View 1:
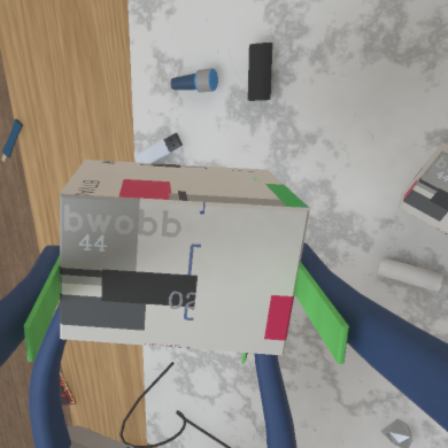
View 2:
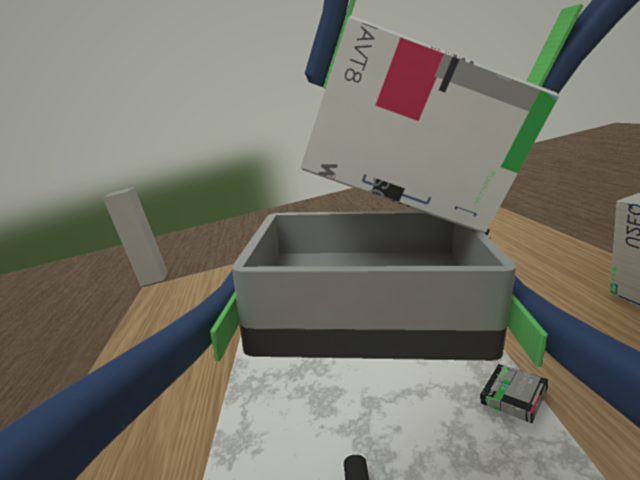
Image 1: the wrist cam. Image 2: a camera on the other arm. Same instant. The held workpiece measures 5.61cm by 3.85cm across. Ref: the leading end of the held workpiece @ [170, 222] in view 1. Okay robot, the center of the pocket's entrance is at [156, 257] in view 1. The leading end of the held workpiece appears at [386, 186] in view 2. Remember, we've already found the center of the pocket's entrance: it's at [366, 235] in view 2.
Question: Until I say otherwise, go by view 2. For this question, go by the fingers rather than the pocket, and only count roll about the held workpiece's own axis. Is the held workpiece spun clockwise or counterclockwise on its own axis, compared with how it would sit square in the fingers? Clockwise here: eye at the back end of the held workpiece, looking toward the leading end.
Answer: clockwise

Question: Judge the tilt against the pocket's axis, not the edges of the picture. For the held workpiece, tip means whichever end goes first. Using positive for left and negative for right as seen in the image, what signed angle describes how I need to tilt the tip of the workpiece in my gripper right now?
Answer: -21°

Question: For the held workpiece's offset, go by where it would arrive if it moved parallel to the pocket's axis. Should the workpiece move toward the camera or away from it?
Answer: toward

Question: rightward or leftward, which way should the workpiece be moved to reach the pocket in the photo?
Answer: leftward
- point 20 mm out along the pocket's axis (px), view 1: [134, 279]
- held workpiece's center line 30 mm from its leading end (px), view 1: [174, 261]
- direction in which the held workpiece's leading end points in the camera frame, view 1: [0.06, -0.30, 0.95]
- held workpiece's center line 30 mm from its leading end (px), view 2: [425, 94]
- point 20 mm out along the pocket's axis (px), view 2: [366, 167]
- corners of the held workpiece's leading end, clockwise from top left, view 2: [312, 150], [449, 198], [481, 232], [302, 170]
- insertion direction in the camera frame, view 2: [0.04, 0.94, 0.34]
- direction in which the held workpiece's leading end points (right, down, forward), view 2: [-0.32, 0.87, 0.36]
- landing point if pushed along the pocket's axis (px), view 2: [386, 217]
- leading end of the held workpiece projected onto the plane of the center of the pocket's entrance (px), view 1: [180, 214]

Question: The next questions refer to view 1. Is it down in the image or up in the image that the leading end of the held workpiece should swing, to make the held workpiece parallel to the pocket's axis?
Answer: down

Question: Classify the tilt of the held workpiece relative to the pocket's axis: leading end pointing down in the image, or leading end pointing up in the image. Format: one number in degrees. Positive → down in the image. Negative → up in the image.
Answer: -2

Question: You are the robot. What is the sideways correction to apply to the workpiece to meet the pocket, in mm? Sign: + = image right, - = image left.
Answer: -9 mm
